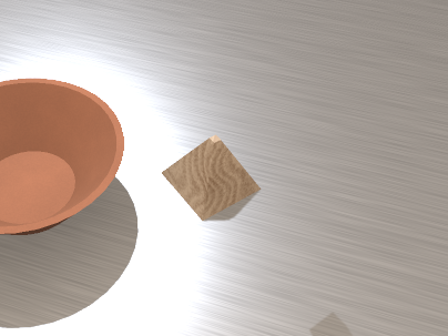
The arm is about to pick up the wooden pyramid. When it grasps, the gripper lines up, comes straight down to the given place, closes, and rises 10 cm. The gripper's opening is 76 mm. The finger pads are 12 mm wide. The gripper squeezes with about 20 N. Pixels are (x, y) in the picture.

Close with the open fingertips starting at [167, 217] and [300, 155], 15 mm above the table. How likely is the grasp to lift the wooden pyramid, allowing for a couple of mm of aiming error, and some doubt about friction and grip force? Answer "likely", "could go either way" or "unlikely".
unlikely
